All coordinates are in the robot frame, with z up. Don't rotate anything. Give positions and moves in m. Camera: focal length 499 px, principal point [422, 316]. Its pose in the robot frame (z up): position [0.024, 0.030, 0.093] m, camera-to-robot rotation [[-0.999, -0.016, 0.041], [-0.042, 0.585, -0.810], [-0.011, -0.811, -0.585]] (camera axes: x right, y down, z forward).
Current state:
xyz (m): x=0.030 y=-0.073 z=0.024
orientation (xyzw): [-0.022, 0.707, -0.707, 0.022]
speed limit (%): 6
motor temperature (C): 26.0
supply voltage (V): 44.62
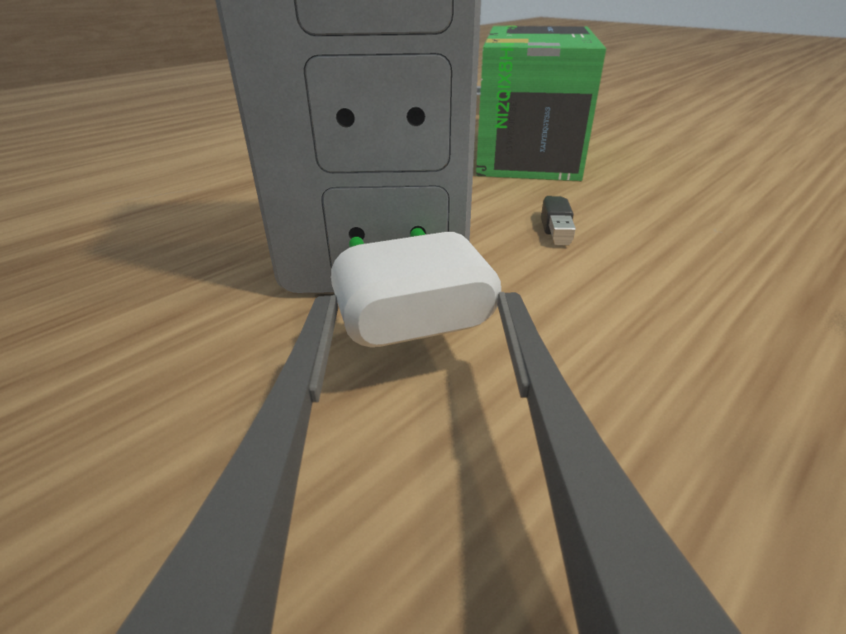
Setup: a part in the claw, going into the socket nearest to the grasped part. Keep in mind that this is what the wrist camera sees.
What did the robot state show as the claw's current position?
x=0.030 y=-0.073 z=0.024

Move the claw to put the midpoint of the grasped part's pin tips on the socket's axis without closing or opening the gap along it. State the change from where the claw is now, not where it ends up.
x=0.000 y=0.000 z=0.000
